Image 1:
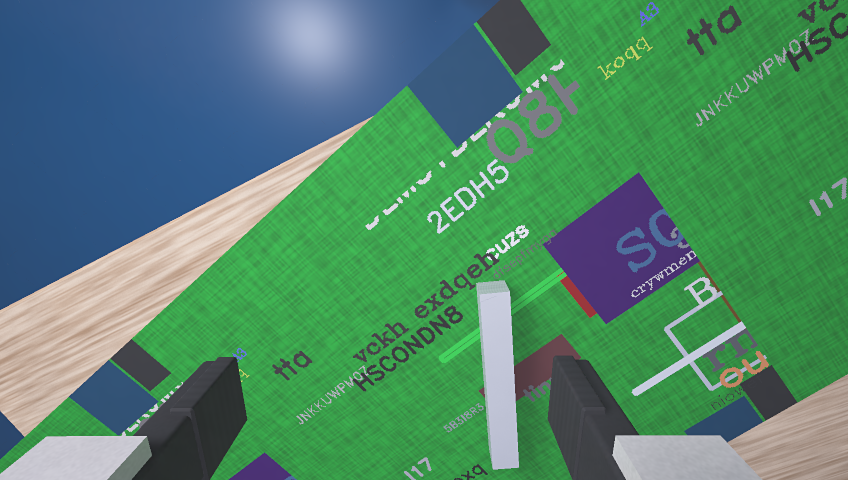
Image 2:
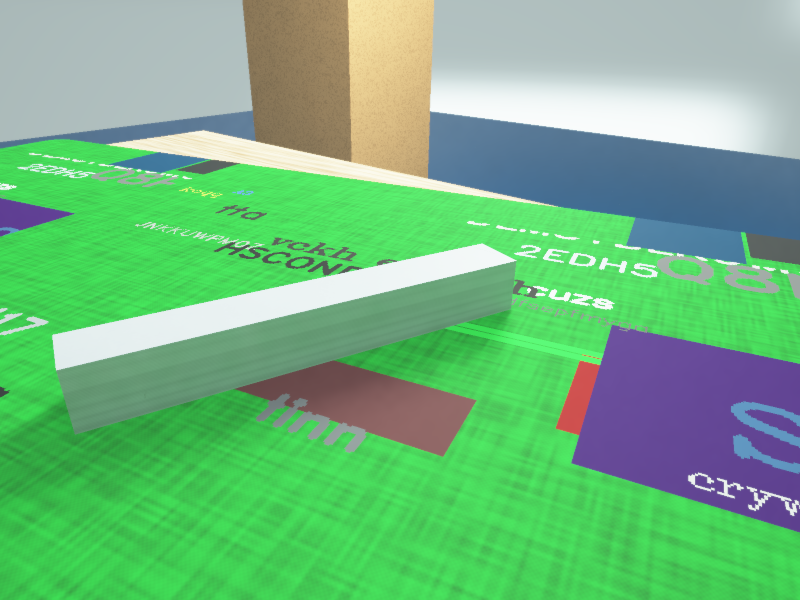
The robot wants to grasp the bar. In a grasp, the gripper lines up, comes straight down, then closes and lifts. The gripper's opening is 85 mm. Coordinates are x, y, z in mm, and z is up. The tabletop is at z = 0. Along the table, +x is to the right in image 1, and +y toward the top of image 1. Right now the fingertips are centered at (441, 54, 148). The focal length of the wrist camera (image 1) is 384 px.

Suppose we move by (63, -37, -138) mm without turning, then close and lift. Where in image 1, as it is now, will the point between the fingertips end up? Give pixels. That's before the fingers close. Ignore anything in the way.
(512, 299)

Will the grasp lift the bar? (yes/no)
yes

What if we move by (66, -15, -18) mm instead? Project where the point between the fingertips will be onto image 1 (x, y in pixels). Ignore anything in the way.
(601, 392)

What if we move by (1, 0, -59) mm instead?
(408, 297)
